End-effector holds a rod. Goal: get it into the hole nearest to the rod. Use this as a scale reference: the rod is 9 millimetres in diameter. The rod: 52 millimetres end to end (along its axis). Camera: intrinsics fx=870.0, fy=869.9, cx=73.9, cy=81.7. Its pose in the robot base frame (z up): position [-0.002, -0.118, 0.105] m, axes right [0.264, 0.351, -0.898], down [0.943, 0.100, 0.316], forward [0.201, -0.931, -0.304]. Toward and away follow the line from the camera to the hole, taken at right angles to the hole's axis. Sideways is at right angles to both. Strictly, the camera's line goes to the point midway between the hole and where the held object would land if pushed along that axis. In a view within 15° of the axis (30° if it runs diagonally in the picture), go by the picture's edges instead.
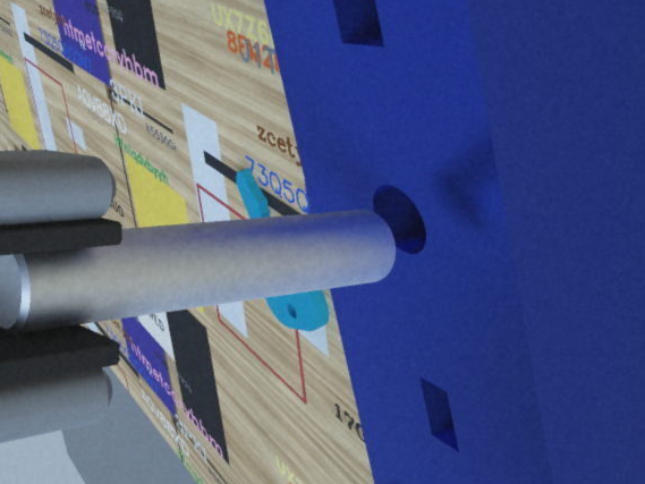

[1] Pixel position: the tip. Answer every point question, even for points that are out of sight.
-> (368, 245)
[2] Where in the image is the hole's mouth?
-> (398, 219)
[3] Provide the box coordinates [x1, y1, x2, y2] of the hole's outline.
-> [373, 184, 426, 253]
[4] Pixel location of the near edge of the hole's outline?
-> (418, 209)
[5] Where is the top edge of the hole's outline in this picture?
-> (380, 186)
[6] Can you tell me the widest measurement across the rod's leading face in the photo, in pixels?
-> 64
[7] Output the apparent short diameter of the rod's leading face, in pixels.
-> 49
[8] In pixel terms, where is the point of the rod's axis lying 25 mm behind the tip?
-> (216, 262)
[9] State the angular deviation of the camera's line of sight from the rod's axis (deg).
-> 41
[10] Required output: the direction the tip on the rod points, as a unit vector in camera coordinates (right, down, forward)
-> [0.86, 0.02, 0.52]
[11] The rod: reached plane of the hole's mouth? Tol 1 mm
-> No
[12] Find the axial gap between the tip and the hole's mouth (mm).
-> 7.4
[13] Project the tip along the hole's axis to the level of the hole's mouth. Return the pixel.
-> (414, 224)
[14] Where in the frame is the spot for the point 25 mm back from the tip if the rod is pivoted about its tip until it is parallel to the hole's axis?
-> (199, 324)
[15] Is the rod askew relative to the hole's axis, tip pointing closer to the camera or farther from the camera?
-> Farther
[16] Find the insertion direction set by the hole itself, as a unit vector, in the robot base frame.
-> [0.00, 0.00, -1.00]
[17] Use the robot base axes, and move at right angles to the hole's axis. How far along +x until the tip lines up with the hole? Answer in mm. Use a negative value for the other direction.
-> +0.1
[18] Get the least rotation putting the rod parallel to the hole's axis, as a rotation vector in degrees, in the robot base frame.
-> [11, 21, 0]
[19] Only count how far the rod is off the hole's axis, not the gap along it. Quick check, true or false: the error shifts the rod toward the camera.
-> True
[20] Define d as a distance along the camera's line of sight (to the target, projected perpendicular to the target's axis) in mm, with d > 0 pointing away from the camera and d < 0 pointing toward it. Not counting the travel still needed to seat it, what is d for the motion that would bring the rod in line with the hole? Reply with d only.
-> 2.6
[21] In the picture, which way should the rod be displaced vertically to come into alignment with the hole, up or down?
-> Up
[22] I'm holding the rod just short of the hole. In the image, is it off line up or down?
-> down
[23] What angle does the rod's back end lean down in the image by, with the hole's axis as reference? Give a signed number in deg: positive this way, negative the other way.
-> -12
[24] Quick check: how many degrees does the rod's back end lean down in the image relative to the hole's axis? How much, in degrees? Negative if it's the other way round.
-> -12
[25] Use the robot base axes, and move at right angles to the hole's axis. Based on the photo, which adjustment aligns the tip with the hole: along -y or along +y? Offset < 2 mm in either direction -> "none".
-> -y
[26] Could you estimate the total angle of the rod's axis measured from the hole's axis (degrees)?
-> 23
